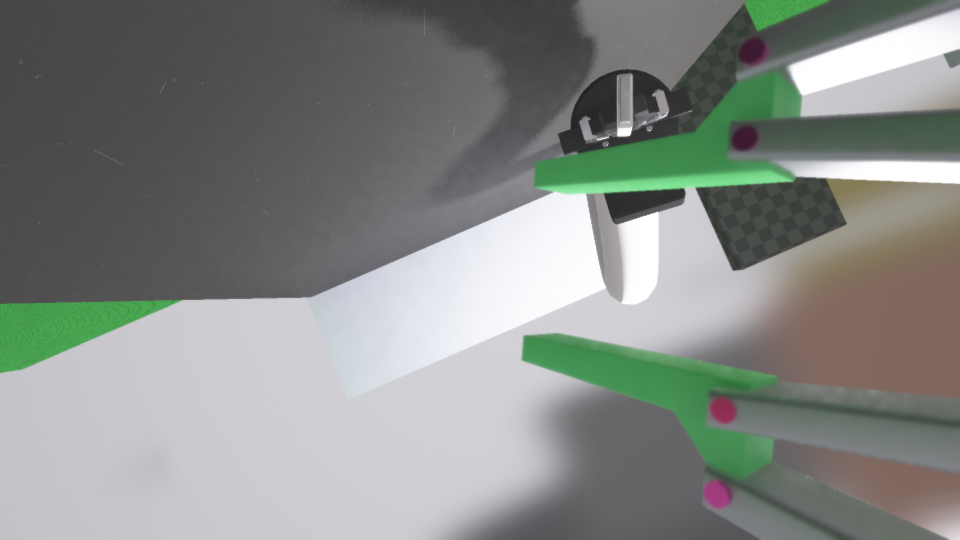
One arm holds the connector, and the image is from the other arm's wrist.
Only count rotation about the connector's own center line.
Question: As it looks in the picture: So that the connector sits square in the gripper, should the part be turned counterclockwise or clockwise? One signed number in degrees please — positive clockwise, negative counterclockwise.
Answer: -16
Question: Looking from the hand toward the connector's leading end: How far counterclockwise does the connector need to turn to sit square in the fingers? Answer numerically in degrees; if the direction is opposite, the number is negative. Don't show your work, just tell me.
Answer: -16
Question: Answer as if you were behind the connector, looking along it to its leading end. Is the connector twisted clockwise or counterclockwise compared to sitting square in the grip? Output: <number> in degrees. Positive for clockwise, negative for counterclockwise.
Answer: -16
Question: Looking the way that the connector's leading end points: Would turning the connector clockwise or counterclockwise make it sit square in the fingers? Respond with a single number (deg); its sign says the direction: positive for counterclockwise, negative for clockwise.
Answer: -16
